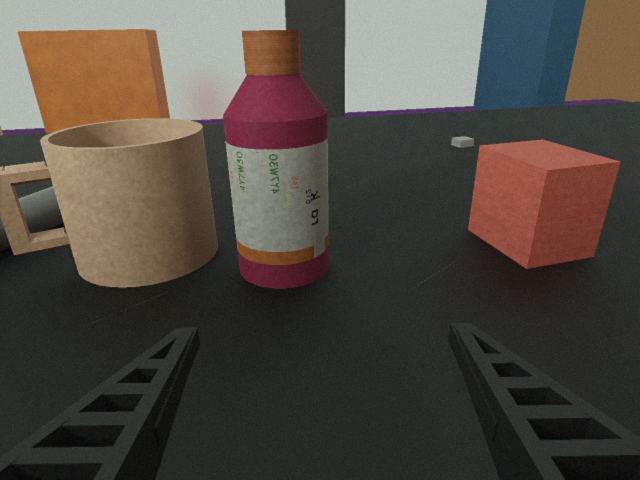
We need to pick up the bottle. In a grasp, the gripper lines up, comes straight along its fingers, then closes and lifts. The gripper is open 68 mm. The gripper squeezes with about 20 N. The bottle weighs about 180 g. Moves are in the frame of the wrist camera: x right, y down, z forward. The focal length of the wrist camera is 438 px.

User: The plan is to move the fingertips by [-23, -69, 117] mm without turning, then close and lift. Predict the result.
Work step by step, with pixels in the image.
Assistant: Open fingertips: [216, 160] and [342, 158]
Their height above the table: 67 mm
Way in: clear.
The fingers overlap it by 22 mm from their tips.
Width at the pads: 52 mm
Once gripped, the pads press on it about 10° from head-on.
Weight: about 180 g
Center of mass: [279, 179]
The pads can hold that.
Answer: It's held firmly, and lifts cleanly.

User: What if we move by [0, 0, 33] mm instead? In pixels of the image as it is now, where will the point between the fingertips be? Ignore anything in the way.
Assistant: [323, 313]

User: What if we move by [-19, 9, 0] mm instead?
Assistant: [253, 367]

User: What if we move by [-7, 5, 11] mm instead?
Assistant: [300, 343]

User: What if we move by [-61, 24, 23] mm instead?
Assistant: [135, 393]

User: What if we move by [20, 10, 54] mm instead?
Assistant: [373, 329]

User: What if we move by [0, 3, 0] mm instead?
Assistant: [323, 345]
